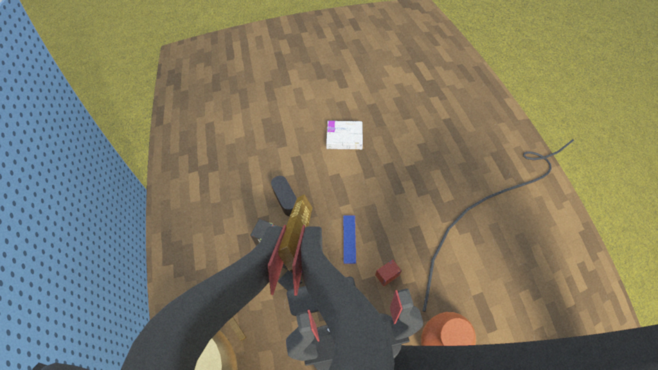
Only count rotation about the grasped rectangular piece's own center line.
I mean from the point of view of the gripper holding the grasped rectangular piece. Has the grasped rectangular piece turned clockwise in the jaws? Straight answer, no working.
no
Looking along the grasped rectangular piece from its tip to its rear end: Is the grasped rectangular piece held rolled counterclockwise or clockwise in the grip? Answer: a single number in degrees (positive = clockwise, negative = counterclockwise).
28.0
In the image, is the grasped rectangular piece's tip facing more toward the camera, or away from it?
away
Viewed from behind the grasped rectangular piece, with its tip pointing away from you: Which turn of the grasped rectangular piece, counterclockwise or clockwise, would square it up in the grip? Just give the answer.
clockwise
